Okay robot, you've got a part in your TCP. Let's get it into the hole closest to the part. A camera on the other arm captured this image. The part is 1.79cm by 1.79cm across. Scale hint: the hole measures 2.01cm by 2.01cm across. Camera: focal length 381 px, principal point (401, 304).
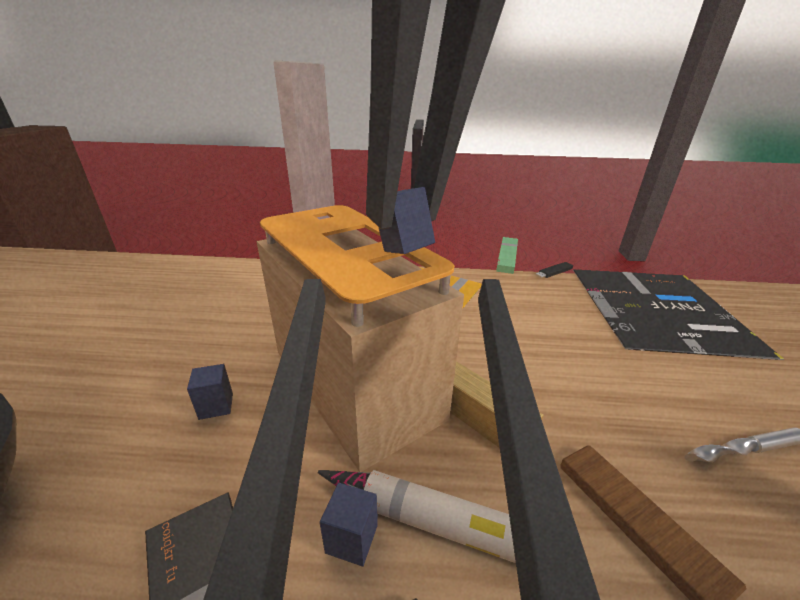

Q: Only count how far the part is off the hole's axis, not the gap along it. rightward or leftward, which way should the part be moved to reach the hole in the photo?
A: leftward

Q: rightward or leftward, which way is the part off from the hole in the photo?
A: rightward

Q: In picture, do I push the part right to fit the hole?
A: No

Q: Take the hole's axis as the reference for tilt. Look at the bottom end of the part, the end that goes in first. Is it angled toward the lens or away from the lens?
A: toward

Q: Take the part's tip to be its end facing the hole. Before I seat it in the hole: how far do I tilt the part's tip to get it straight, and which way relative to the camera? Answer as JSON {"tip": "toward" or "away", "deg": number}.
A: {"tip": "away", "deg": 12}

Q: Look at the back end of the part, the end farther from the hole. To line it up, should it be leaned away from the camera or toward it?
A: Toward it

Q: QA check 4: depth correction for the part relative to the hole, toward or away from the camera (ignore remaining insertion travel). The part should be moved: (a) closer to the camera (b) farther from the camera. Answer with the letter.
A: a

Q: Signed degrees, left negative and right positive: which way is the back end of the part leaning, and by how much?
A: -14°

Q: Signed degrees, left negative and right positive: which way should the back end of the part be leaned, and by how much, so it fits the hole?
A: +14°

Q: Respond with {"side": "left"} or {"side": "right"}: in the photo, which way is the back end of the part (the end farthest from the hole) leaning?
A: {"side": "left"}
